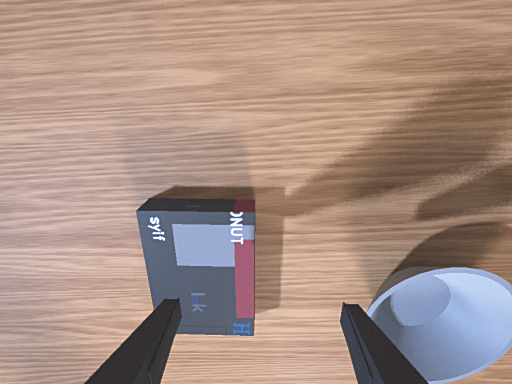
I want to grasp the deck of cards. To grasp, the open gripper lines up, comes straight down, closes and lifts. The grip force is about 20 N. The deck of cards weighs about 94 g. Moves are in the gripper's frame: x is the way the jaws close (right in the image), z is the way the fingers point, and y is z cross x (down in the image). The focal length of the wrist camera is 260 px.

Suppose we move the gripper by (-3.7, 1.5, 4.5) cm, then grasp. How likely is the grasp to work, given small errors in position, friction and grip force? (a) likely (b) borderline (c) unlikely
a

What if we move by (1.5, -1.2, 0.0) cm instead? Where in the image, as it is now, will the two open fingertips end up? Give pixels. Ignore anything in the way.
(211, 288) and (378, 293)

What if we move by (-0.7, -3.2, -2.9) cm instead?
(123, 300) and (356, 306)

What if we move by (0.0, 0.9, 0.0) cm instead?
(182, 321) and (338, 325)

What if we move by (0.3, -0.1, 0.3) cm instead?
(188, 300) and (346, 305)
